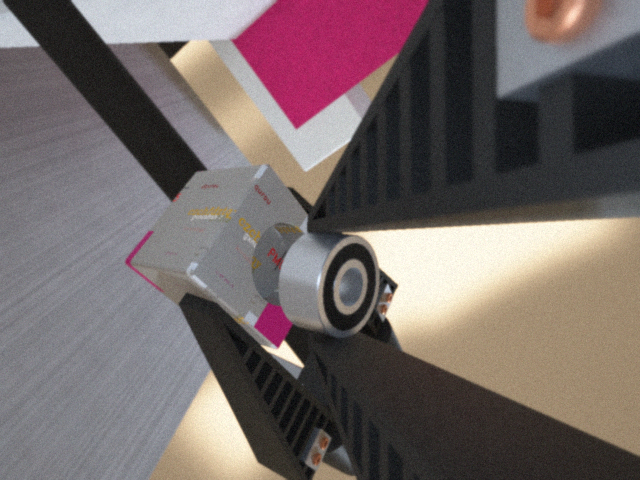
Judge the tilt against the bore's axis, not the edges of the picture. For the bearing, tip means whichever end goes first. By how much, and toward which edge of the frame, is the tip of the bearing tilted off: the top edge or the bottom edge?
3° toward the top edge

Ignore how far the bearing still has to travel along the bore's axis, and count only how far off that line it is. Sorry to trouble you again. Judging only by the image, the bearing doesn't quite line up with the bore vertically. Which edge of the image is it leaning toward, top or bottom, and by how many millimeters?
Bottom, 4.1 mm

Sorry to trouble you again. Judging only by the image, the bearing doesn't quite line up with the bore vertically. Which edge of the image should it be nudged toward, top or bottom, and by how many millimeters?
Top, 4.1 mm

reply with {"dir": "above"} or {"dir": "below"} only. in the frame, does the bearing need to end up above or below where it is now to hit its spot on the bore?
{"dir": "above"}

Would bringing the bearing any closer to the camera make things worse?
Yes

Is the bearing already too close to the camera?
Yes

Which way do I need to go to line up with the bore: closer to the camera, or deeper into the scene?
Deeper into the scene.
